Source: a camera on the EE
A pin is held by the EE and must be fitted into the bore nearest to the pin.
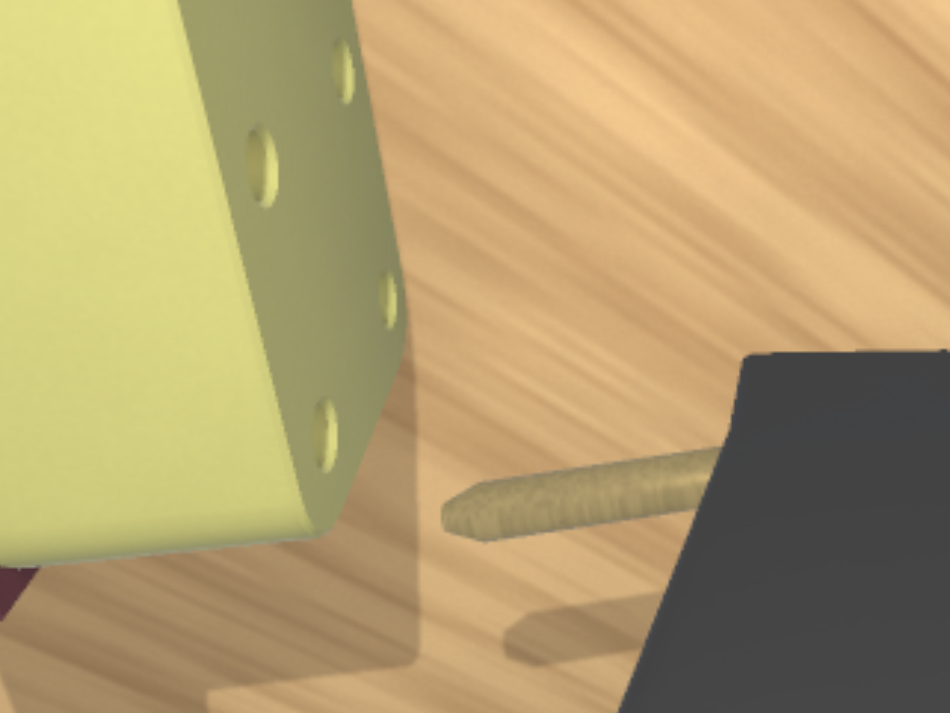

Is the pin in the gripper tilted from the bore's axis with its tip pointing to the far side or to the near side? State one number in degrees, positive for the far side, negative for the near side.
2

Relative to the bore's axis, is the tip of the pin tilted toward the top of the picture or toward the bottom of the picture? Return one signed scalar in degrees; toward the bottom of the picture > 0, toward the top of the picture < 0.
3
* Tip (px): (445, 517)
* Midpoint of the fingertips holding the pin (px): (852, 442)
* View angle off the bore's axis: 73°
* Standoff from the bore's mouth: 11.8 mm
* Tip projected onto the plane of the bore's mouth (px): (324, 529)
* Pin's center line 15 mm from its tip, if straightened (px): (593, 502)
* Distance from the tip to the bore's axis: 9.7 mm
